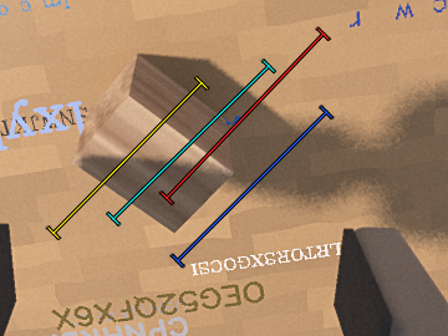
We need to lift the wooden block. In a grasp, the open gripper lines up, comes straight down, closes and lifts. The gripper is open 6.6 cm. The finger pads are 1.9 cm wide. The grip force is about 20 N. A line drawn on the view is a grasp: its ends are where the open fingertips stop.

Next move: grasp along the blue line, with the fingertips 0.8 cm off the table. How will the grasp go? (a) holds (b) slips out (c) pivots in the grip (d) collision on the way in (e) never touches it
e
